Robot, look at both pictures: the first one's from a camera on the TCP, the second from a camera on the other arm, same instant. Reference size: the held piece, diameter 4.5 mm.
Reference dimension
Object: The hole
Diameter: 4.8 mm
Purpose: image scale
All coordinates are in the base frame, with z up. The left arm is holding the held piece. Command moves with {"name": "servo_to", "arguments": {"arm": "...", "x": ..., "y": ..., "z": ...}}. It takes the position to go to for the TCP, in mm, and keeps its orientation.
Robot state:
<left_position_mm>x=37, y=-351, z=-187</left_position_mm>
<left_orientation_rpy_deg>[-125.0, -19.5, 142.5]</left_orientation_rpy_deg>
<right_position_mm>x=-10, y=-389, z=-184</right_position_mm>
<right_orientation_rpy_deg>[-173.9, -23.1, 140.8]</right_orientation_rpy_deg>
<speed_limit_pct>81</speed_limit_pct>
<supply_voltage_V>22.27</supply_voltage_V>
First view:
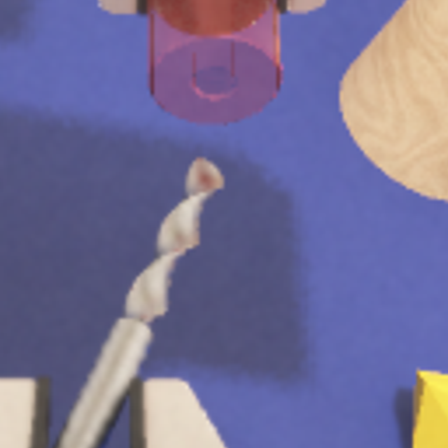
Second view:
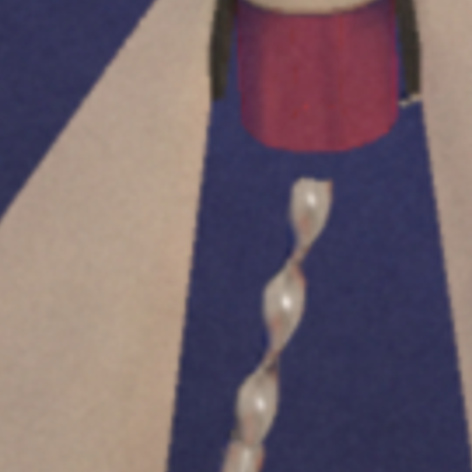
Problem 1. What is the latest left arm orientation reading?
[-125.0, -19.5, 142.5]

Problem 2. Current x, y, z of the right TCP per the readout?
x=-10, y=-389, z=-184
